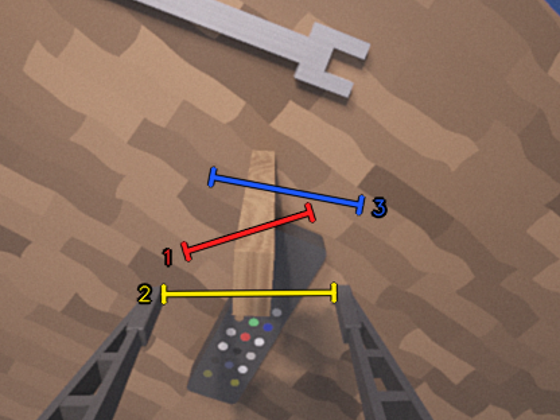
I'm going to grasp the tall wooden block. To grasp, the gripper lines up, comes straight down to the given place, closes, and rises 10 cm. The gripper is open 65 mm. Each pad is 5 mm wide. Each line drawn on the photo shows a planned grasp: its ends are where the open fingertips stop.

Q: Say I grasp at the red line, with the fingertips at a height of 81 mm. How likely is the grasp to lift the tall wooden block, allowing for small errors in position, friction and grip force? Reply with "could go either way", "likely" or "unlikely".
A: likely
